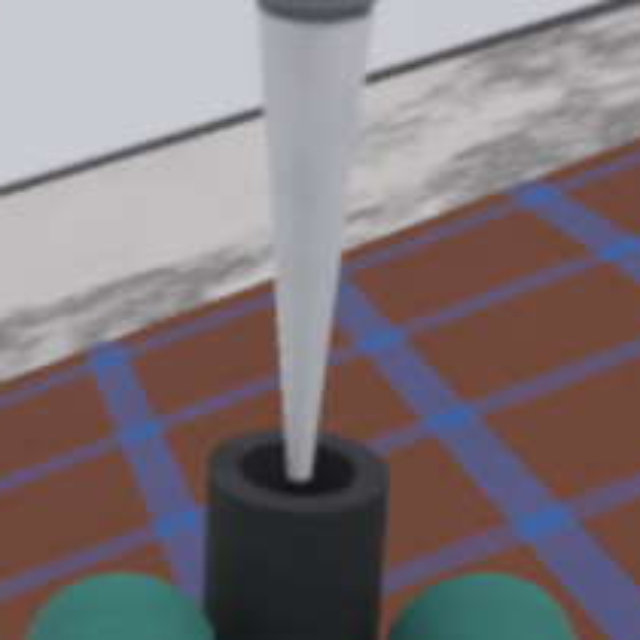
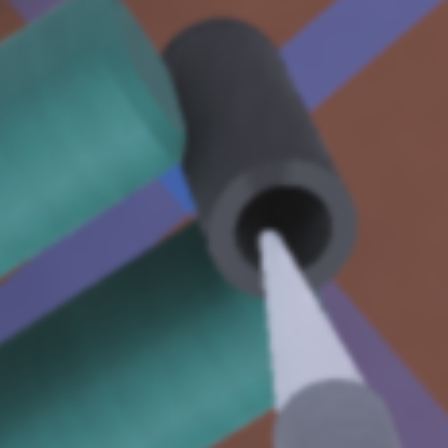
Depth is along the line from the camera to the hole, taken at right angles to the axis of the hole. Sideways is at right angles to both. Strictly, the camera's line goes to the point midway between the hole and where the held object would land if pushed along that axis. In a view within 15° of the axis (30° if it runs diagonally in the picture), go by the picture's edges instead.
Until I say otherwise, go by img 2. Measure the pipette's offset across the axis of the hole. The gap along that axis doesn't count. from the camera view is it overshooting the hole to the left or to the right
to the left
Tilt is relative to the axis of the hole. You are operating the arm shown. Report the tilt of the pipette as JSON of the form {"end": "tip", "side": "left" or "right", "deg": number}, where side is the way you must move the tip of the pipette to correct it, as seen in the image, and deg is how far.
{"end": "tip", "side": "left", "deg": 2}
